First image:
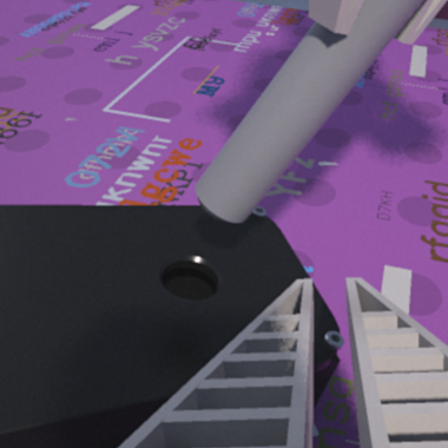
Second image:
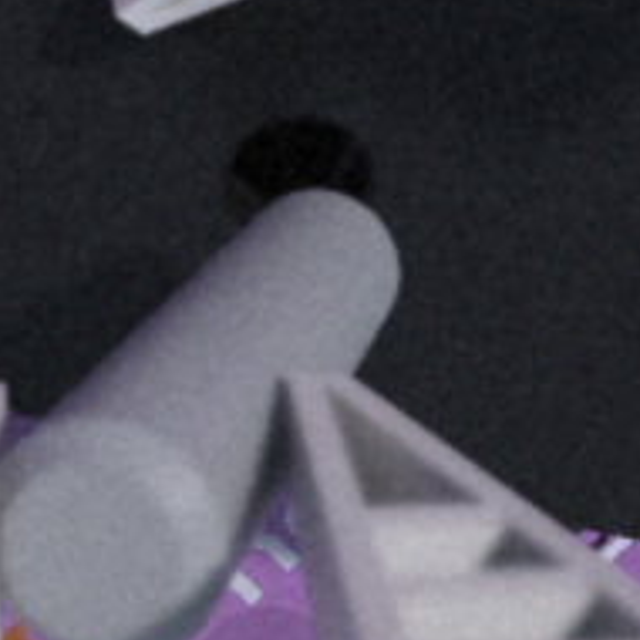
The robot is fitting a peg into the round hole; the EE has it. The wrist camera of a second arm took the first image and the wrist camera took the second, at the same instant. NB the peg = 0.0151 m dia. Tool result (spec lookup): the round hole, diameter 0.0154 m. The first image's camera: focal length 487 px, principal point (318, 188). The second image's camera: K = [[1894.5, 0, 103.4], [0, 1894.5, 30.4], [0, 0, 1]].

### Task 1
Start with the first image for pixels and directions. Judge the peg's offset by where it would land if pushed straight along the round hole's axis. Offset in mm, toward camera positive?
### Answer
1 mm
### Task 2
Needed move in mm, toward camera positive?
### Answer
-1 mm
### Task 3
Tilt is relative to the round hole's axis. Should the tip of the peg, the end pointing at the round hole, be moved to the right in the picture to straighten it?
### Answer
Yes
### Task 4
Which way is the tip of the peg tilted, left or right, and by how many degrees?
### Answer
Left, 18 degrees
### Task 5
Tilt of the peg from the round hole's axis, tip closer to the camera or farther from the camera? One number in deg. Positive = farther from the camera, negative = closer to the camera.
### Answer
-4
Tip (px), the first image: (217, 206)
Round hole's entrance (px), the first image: (191, 276)
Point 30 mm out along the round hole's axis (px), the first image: (217, 187)
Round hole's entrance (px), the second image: (297, 189)
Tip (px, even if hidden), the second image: (322, 264)
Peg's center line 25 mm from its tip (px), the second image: (268, 332)
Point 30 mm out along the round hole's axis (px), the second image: (329, 300)
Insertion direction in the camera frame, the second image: [0.00, -0.27, 0.96]
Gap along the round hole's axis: 25 mm
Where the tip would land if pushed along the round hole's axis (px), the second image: (296, 174)
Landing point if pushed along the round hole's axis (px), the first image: (195, 280)
